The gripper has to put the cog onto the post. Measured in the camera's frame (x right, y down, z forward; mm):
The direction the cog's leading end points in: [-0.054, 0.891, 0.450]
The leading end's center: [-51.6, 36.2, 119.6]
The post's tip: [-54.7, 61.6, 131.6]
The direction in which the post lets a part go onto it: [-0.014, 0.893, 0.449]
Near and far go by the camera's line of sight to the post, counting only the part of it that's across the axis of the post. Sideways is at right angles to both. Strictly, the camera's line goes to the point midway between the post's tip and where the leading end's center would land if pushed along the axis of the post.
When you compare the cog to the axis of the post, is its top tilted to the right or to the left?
right
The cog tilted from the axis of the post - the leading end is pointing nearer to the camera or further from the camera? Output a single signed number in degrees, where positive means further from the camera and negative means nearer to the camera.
+1
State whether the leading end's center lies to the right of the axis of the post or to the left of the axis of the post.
right
